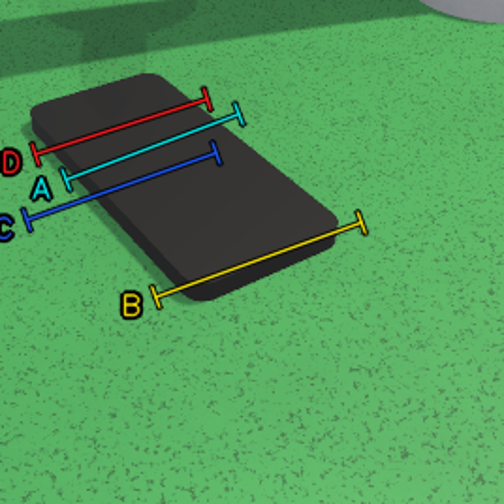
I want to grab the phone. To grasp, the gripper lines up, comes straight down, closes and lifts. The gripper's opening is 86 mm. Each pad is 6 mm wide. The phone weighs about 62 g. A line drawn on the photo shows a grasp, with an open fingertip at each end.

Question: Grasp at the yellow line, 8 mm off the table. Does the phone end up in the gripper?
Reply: No.
